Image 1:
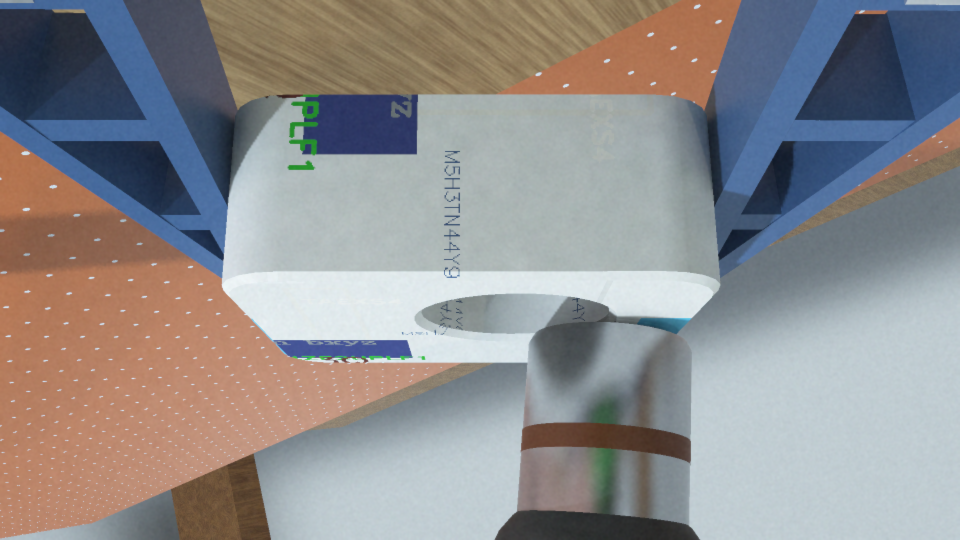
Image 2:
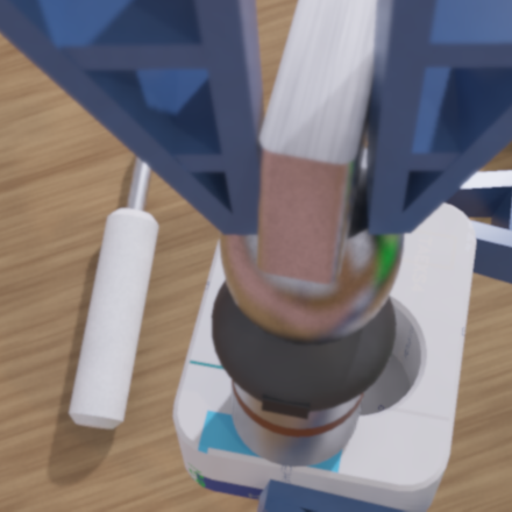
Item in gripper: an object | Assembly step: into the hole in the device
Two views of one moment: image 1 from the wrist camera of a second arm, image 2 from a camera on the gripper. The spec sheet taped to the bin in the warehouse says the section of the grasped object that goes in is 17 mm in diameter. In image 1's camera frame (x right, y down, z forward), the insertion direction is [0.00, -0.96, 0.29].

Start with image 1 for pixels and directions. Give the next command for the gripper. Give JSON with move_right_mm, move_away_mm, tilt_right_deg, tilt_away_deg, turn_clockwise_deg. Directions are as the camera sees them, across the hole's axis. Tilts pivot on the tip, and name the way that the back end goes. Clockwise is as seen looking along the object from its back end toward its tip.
{"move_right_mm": -9.5, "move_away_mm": -7.3, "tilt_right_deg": 5, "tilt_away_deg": 2, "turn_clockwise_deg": 0}
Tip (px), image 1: (609, 342)
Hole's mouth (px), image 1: (515, 319)
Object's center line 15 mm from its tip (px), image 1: (603, 487)
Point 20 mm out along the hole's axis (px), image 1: (518, 529)
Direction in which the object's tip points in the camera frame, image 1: [0.09, -0.95, 0.31]
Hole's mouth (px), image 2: (354, 350)
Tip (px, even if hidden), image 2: (295, 408)
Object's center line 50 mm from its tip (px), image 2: (318, 177)
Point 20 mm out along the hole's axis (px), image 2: (363, 283)
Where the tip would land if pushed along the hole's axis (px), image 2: (295, 411)
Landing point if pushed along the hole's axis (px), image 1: (609, 333)

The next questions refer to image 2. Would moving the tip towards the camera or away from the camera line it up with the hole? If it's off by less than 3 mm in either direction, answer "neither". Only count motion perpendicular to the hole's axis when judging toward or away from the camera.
Away
